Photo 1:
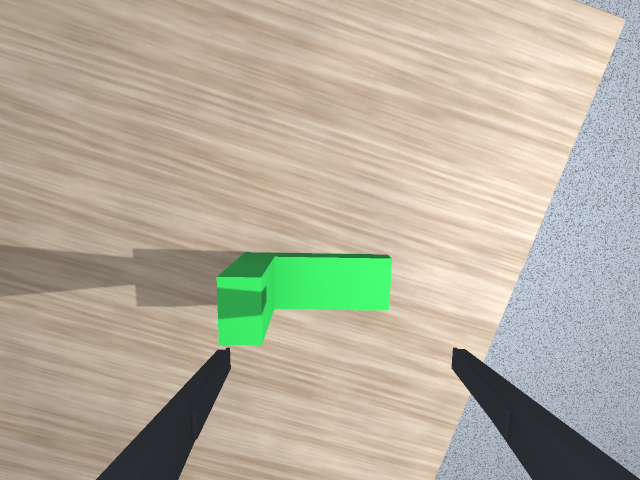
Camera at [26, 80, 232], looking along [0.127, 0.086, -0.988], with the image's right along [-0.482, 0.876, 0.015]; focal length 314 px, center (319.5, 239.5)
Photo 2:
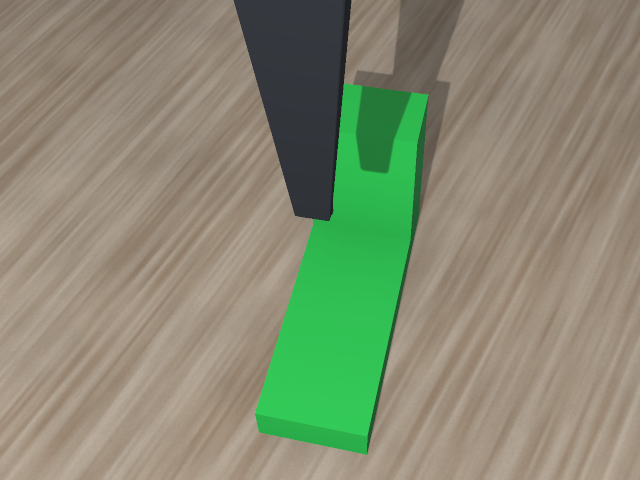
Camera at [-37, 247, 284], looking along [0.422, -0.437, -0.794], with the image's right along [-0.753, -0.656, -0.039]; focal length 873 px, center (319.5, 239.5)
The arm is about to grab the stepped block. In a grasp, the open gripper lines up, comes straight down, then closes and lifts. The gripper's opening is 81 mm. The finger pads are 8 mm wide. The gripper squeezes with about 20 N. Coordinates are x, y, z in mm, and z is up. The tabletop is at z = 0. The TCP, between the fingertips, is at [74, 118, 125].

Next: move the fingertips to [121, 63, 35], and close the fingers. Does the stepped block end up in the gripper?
Yes.

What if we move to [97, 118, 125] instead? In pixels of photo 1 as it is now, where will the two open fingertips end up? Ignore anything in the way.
[203, 408] and [418, 407]

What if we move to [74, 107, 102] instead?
[222, 320] and [407, 320]
